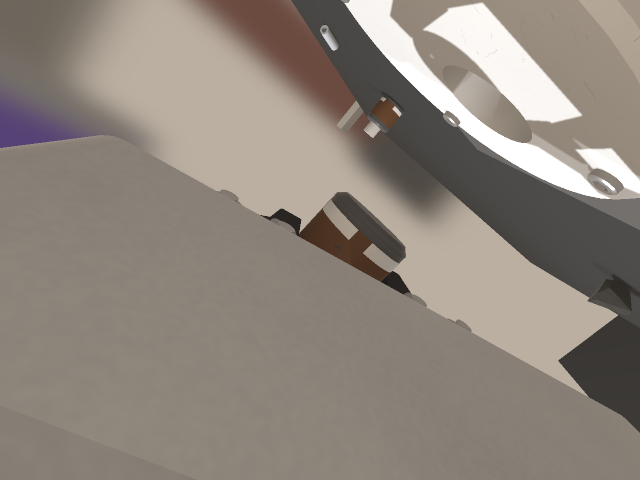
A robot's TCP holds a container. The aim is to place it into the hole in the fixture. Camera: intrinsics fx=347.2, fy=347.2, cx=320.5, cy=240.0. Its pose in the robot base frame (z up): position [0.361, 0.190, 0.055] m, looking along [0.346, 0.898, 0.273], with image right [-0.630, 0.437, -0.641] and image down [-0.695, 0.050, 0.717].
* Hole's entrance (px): (484, 105)
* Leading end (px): (375, 219)
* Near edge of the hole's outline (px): (498, 91)
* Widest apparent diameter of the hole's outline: 113 px
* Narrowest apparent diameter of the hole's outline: 35 px
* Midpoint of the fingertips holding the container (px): (326, 267)
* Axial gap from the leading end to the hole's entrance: 42.4 mm
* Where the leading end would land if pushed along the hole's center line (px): (485, 101)
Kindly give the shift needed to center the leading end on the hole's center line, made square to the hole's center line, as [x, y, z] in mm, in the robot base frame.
[0.4, 3.3, 0.0]
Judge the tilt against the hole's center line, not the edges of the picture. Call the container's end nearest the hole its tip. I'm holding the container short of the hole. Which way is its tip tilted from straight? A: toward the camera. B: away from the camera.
B
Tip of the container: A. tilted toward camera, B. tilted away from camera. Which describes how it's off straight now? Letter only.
B
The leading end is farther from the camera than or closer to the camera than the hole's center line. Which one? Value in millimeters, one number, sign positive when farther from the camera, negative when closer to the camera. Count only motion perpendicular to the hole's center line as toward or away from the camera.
-3.2
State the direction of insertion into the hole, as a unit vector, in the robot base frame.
[0.00, 0.00, -1.00]
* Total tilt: 5°
